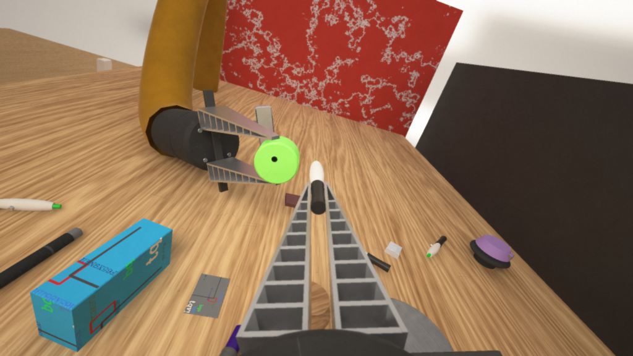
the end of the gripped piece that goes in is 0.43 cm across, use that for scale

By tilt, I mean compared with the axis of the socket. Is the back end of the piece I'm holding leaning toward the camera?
No.
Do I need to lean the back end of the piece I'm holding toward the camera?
Yes.
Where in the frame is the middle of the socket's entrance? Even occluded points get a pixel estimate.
[274, 159]
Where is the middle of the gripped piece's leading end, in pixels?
[316, 162]
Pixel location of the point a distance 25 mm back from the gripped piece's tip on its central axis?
[316, 174]
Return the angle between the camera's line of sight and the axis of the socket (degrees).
20
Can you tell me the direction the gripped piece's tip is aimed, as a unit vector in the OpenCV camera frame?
[-0.02, -0.42, 0.91]
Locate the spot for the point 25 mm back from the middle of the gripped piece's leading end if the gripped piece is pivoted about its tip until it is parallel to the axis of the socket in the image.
[316, 173]
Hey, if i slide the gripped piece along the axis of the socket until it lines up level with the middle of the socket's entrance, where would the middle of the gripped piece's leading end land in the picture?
[316, 162]
